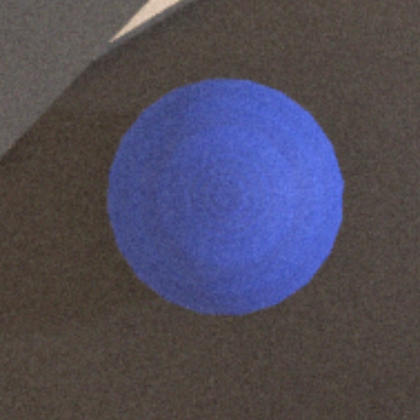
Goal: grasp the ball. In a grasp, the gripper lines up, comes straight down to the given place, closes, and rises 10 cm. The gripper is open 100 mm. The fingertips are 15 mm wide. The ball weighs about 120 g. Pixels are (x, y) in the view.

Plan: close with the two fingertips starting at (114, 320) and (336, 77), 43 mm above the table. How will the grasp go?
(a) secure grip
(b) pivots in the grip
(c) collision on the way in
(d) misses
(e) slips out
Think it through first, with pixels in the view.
Way in: clear.
The fingers overlap it by 30 mm from their tips.
Width at the pads: 70 mm
Once gripped, the pads press on it about 10° from head-on.
Weight: about 120 g
Center of mass: (225, 195), 1 mm horizontally from the middle of where it's gripped
The pads can hold that.
Answer: a
